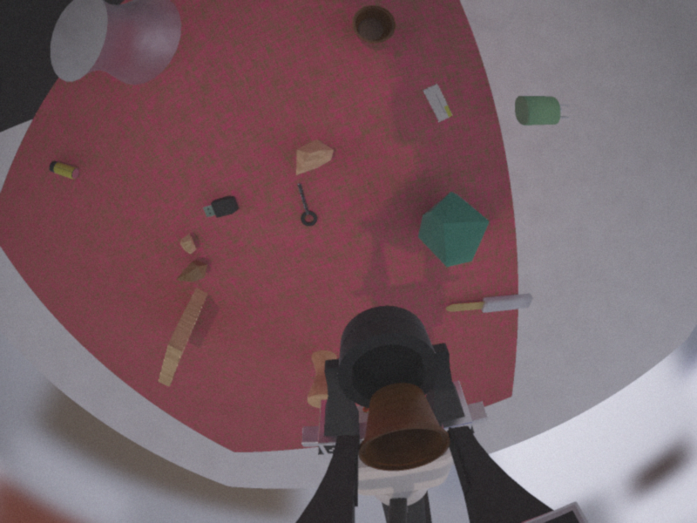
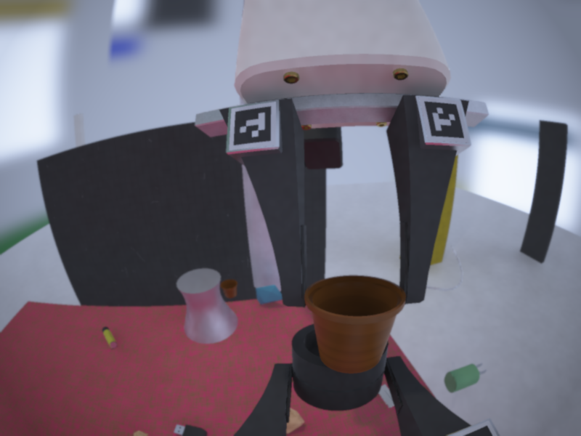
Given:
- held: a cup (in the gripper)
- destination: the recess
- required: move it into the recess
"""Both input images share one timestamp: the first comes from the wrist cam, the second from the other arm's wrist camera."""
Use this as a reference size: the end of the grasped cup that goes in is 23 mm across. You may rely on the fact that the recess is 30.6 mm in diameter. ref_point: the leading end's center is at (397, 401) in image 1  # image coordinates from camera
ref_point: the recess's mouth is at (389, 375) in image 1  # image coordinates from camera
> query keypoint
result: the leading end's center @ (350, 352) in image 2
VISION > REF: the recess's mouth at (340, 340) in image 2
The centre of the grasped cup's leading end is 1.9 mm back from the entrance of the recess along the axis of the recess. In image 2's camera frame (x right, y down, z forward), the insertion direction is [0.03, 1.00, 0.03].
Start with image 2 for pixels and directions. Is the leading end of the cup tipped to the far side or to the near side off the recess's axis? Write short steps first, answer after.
Leading end at (350, 352)
20 mm back along its center line: (354, 307)
If it were straight, that would be at (353, 304)
The difference has a component of 2.1 px to the near side
At about 1.09 px/mm, that's 2.1 / 1.09 = 1.9 mm
Its back end leans asin(1.9 / 20) = 5° that way, so its leading end points to the far side
=> Far side

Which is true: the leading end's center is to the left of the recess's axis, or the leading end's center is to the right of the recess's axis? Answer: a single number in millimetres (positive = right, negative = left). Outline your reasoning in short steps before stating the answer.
Leading end at (350, 352), recess at (340, 340)
Gap along the axis ≈ 1.9 mm
Pushed straight in, it lands at (350, 357)
Its miss has a component of 11.2 px right
Scale that way ≈ 2.5 px/mm
Offset = 11.2 / 2.5 = 4.5 mm
=> 4.5

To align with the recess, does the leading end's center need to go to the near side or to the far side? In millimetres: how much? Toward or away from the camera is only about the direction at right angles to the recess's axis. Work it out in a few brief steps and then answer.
Image 2: leading end at (350, 352), recess at (340, 340)
Image 1: leading end at (397, 401), recess at (389, 375)
Let g be the gap along the axis, d the offset away from image 2's camera, and s the offset to the right in image 2
s ≈ 4.5 mm
In image 2 it looks -4.9 mm out along the axis: 0.86 g + 0.5 d - 0.01 s = -4.9
In image 1 it looks 11.5 mm out along the axis: 0.65 g - 0.75 d + 0.14 s = 11.5
Solving: g = 1.8 mm, d = -12.9 mm
=> 12.9 mm to the far side

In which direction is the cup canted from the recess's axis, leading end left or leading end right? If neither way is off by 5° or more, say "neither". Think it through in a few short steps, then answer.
Leading end at (350, 352)
20 mm back along its center line: (354, 307)
If it were straight, that would be at (353, 304)
The difference has a component of 0.8 px right
At about 2.92 px/mm, that's 0.8 / 2.92 = 0.3 mm
Its back end leans asin(0.3 / 20) = 1° that way, so its leading end points left
=> neither
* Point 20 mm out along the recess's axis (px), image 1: (394, 411)
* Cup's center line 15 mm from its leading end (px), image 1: (401, 429)
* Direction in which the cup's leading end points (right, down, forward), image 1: [0.01, -0.39, 0.92]
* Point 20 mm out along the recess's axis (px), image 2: (341, 297)
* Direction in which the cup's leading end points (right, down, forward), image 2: [0.04, 0.99, 0.12]
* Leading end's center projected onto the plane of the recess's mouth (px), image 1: (396, 398)

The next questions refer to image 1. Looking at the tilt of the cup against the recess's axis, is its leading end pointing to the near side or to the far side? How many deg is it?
6° to the near side

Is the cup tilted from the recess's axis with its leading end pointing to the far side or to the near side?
Near side
